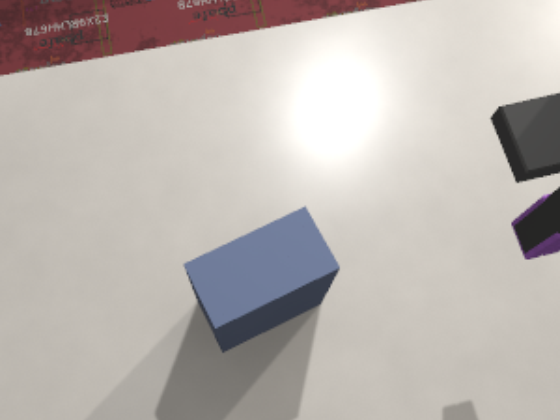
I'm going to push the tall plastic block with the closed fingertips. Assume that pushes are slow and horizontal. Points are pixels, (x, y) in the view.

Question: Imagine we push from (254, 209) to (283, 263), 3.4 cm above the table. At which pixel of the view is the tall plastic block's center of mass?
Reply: (260, 286)

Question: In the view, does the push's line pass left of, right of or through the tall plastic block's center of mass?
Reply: Right of it

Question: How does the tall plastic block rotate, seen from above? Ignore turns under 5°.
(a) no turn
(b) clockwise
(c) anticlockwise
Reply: b
